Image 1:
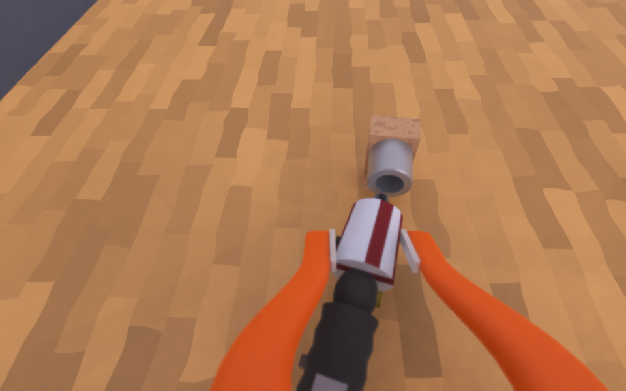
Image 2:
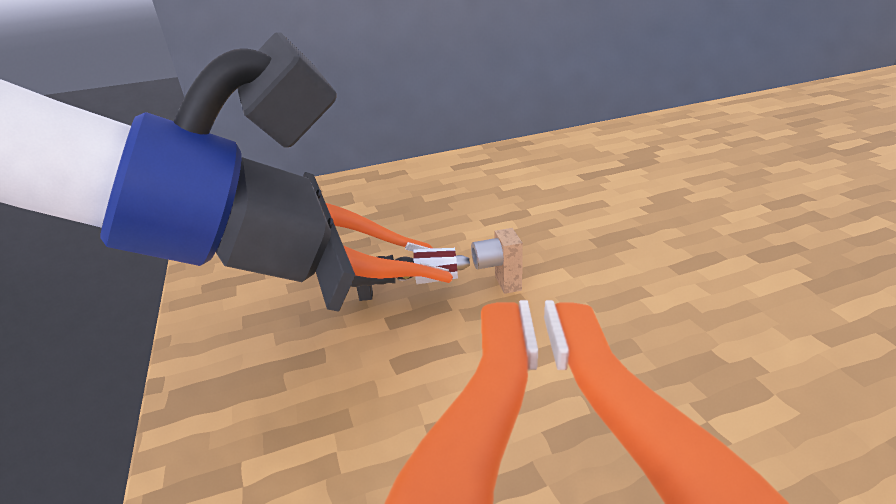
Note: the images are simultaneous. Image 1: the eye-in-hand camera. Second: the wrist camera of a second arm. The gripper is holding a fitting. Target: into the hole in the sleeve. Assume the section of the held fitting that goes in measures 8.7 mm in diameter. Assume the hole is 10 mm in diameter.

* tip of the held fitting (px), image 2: (469, 261)
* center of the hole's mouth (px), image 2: (474, 255)
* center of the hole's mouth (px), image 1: (389, 184)
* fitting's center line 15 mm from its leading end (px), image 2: (443, 264)
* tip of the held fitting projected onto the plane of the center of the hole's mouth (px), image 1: (381, 191)

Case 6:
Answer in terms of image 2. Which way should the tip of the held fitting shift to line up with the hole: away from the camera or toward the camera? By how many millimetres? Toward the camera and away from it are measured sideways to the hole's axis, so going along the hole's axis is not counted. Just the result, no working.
toward, 4 mm

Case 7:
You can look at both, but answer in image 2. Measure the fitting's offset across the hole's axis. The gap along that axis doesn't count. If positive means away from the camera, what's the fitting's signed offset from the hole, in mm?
+4 mm

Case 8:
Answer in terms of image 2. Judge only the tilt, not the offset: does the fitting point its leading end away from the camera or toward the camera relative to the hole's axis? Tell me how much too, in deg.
toward, 7.5°
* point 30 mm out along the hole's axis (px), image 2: (421, 265)
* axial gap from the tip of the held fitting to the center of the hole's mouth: 3 mm
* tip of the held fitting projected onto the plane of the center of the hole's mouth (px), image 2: (473, 261)

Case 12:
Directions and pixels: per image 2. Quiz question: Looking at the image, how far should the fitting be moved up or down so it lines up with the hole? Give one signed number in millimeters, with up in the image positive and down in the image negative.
+3 mm

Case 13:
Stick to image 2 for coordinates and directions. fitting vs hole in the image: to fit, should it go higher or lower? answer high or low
high
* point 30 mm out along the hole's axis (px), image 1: (385, 262)
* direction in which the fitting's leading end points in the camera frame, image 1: [0.32, -0.77, 0.55]

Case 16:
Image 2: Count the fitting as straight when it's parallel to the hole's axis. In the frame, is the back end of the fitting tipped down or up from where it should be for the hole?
up

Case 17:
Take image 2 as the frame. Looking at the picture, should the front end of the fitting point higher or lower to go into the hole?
higher
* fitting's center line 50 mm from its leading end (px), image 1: (343, 339)
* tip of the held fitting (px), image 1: (381, 197)

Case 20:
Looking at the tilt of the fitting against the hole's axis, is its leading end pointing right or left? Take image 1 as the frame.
right

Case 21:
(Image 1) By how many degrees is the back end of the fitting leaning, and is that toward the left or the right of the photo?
8.7°, toward the left.

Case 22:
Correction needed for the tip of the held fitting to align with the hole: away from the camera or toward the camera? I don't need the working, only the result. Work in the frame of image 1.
toward

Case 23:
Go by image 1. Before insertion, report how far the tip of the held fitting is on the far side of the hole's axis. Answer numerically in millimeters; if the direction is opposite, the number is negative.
4
